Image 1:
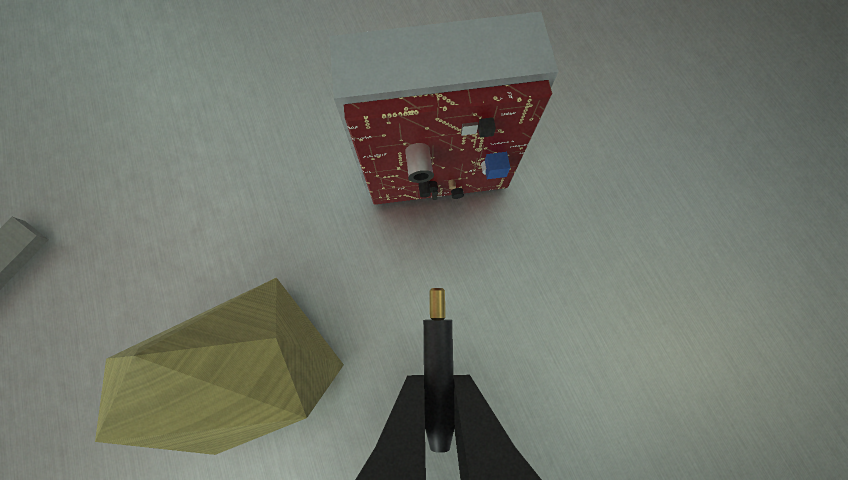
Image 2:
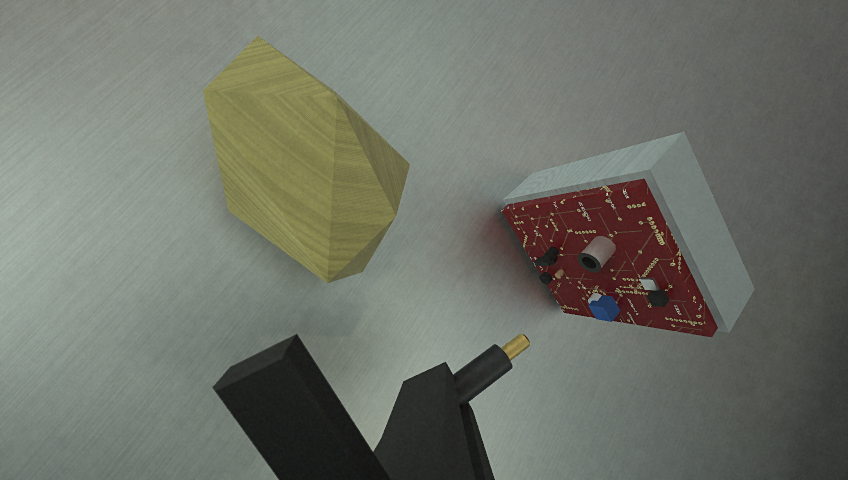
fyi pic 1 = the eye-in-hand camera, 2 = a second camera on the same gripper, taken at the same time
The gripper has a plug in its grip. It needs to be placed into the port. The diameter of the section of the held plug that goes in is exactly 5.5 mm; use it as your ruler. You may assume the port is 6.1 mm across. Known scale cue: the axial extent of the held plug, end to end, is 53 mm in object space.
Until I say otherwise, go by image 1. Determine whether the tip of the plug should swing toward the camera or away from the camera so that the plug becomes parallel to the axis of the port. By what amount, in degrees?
Away, 8 deg
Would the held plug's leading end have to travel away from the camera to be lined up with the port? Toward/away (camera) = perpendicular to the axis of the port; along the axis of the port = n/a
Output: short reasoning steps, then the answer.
Image 1: tip at (437, 288), port at (421, 176)
Image 2: tip at (526, 338), port at (589, 262)
Let g be the gap along the axis, d the offset away from image 1's camera, and s the offset to the right in image 1
s ≈ 0.0 mm
In image 1 it looks 39.1 mm out along the axis: 0.89 g + 0.45 d = 39.1
In image 2 it looks 0.8 mm across the axis (right is positive): -0.56 d + 0.83 s = 0.8
Solving: g = 44.7 mm, d = -1.4 mm
Final answer: Yes
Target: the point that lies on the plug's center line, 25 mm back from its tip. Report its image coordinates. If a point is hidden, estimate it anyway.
(438, 361)
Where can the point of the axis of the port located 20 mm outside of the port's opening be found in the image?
(428, 224)
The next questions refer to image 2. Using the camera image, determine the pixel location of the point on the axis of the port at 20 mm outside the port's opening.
(561, 294)
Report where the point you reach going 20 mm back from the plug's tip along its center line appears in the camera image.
(483, 371)
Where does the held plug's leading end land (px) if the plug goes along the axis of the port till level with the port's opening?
(591, 262)
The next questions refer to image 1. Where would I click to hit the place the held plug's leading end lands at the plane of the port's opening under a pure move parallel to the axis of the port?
(421, 175)
